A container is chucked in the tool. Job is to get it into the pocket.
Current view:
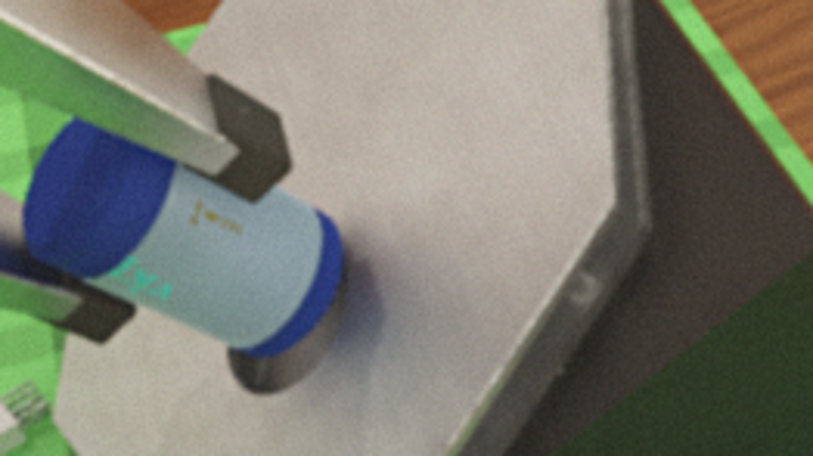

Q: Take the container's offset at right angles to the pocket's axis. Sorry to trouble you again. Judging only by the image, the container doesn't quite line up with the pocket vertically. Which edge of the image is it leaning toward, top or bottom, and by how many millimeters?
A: Top, 5.4 mm
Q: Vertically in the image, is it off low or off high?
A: High
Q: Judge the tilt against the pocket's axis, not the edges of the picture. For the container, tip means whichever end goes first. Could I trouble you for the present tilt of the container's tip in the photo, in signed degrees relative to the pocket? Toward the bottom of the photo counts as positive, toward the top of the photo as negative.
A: -2°
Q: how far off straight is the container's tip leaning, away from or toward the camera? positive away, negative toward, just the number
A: -3°
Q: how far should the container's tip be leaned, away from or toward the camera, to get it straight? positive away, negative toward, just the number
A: +3°
